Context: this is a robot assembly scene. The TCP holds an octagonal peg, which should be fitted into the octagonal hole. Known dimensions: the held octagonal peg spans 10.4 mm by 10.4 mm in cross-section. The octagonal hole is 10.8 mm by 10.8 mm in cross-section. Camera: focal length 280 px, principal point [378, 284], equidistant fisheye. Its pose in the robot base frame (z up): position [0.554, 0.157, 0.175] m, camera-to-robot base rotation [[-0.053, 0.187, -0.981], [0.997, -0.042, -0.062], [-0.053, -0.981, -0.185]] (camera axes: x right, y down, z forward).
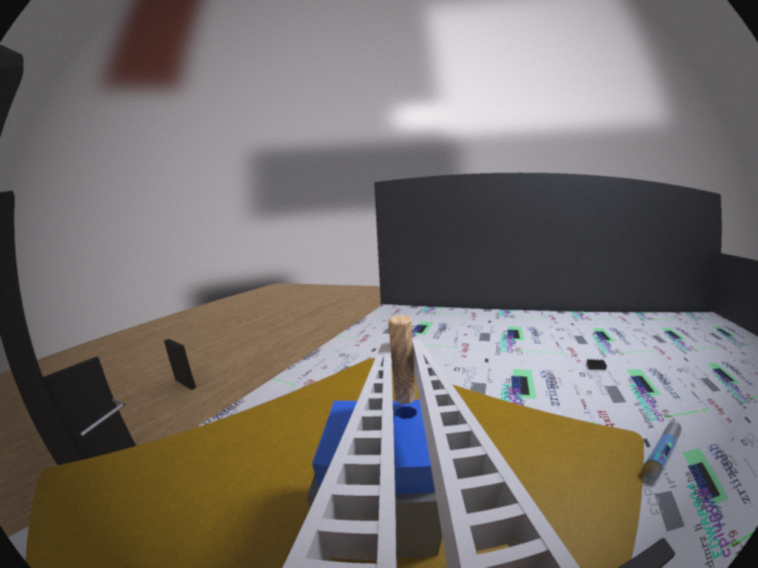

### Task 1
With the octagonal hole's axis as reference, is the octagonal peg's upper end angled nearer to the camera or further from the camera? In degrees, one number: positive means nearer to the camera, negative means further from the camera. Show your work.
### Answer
If it were straight, the octagonal peg would be seen about 56° from end-on
It's seen about 53° from end-on
Its upper end leans 56 - 53 = 3° nearer to the camera, so its tip points further from the camera
=> 3
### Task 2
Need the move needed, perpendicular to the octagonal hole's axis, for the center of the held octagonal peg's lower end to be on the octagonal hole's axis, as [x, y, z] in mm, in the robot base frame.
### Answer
[4.2, 0.3, 0.0]
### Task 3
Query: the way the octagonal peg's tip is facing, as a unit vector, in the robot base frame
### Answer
[-0.05, 0.04, -1.00]
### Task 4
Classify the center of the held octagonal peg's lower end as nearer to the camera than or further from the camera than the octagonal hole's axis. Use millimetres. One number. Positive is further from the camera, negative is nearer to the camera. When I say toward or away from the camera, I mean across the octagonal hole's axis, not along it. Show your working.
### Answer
Tip at [405, 398], octagonal hole at [406, 412]
Gap along the axis ≈ 5.9 mm
Pushed straight in, it lands at [405, 407]
Its miss has a component of 4.6 px further from the camera
Scale that way ≈ 1.12 px/mm
Offset = 4.6 / 1.12 = 4.1 mm
=> 4.1
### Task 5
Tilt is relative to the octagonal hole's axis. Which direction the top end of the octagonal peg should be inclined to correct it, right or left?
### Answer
It should be inclined to the right.
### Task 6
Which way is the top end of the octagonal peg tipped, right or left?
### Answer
It's tipped left.
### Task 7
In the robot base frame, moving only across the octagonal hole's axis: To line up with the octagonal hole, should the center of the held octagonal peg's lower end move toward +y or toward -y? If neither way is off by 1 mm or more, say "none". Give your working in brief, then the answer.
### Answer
Move to the right ≈ 0.4 mm, along [0.02, 1.00, 0.00]
Move further from the camera ≈ -4.2 mm, along [-1.00, 0.02, 0.00]
y: 0.4 × 1.0 + -4.2 × 0.02 = 0.3 mm
=> none
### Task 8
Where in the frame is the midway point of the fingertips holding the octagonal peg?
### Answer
[401, 352]
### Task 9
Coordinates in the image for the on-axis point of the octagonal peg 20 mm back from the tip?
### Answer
[403, 366]
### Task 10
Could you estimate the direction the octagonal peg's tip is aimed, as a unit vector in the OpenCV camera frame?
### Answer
[0.10, 0.97, 0.23]
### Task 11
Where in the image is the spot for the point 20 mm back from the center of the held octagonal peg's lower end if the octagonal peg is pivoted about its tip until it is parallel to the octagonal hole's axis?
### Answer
[404, 365]
